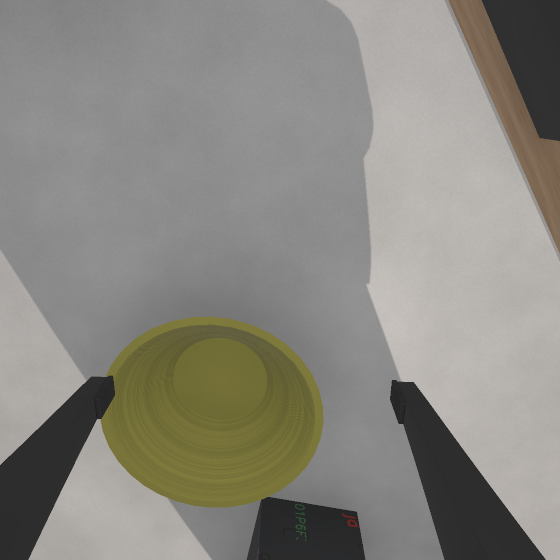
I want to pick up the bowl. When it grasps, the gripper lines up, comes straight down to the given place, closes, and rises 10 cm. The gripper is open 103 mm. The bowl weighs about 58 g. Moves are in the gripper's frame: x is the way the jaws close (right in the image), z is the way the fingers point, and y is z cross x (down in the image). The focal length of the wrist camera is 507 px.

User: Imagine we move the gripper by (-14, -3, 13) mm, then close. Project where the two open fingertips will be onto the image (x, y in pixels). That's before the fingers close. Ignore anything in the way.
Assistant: (89, 359) and (349, 363)

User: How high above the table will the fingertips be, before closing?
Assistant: 42 mm

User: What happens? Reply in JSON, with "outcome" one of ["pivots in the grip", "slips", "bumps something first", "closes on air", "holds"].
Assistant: {"outcome": "closes on air"}

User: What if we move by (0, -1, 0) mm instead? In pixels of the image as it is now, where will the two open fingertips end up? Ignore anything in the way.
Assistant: (114, 383) and (390, 388)

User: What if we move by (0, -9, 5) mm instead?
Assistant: (116, 355) and (390, 360)

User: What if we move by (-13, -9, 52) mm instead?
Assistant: (119, 308) and (341, 311)
